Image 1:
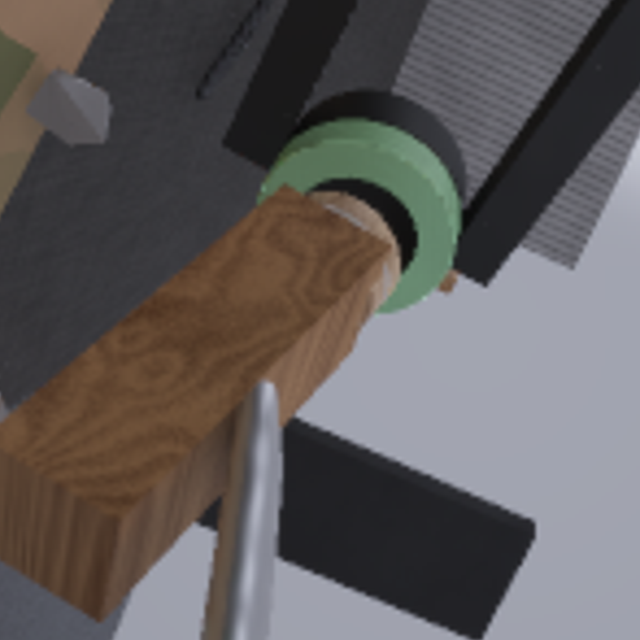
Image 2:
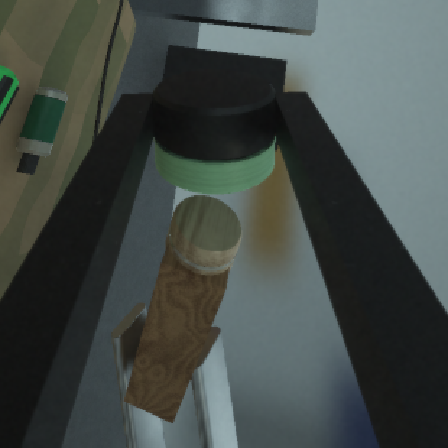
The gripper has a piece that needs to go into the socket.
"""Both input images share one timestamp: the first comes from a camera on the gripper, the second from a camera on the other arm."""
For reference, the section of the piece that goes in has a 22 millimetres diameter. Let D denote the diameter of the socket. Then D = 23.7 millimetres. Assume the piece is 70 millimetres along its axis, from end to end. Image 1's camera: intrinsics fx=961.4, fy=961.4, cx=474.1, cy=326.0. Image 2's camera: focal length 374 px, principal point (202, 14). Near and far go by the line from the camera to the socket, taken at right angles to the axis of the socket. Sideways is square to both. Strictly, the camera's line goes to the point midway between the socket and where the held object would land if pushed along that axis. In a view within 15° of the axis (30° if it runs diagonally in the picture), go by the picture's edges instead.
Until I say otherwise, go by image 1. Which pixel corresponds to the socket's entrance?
(354, 234)

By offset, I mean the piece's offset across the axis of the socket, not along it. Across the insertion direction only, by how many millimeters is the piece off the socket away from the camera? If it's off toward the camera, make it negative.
-8 mm

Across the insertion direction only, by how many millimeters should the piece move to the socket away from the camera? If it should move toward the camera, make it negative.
+8 mm

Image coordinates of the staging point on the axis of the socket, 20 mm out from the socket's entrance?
(331, 295)

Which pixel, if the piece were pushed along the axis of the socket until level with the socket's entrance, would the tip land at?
(362, 200)

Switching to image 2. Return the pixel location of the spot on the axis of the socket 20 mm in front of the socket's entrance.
(214, 215)

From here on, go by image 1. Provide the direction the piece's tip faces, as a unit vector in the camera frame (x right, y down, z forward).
[0.38, -0.52, 0.76]

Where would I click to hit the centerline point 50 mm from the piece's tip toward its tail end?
(155, 429)

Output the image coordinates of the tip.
(343, 248)

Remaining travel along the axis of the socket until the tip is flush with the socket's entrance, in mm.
17 mm

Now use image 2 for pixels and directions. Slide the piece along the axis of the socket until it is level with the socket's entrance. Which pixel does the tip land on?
(207, 171)

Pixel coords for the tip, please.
(208, 221)

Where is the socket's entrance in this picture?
(214, 158)

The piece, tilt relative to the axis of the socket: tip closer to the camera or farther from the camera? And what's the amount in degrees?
Closer, 7 degrees
